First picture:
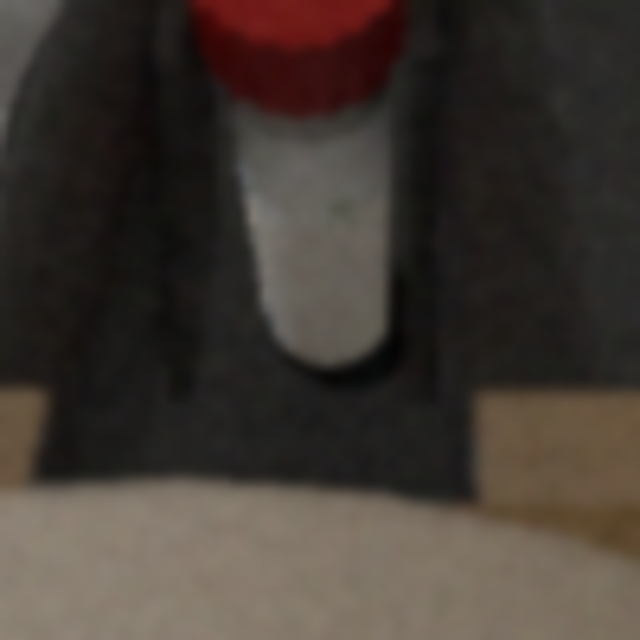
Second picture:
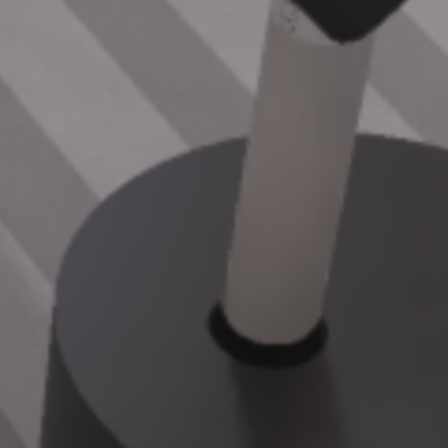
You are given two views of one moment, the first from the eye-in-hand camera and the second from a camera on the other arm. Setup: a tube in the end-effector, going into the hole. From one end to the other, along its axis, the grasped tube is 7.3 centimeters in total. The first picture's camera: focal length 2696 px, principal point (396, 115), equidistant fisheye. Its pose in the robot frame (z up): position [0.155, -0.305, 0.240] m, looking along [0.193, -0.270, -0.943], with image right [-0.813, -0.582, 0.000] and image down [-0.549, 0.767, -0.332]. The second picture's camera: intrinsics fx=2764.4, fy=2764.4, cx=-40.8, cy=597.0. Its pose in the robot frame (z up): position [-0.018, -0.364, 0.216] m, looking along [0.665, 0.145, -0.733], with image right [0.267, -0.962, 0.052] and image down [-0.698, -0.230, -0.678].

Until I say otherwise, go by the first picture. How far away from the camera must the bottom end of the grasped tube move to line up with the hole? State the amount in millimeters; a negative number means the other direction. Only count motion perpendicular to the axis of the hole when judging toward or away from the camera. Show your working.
The first picture: lower end at (329, 306), hole at (349, 318)
The second picture: lower end at (270, 314), hole at (267, 327)
Let g be the gap along the axis, d the offset away from the first picture's camera, and s the offset to the right in the first picture
s ≈ -1.5 mm
In the first picture it looks 1.1 mm out along the axis: 0.26 g + 0.97 d + 0.01 s = 1.1
In the second picture it looks 1.3 mm out along the axis: 0.76 g + 0.38 d - 0.53 s = 1.3
Solving: g = 0.1 mm, d = 1.1 mm
Answer: -1.1

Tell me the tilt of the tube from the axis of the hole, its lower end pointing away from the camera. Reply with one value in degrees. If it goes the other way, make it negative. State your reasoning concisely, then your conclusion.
If it were straight, the tube would be seen about 15° from end-on
It's seen about 15° from end-on
Its upper end leans 15 - 15 = 0°
Answer: 0
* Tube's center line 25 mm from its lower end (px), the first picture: (320, 211)
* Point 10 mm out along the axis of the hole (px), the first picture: (346, 284)
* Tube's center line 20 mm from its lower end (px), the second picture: (298, 153)
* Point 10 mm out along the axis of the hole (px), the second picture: (281, 249)
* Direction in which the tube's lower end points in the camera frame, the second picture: [-0.05, 0.68, 0.73]
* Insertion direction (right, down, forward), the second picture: [-0.05, 0.68, 0.73]
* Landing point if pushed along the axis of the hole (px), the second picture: (270, 315)
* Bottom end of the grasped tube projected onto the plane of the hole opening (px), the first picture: (329, 306)
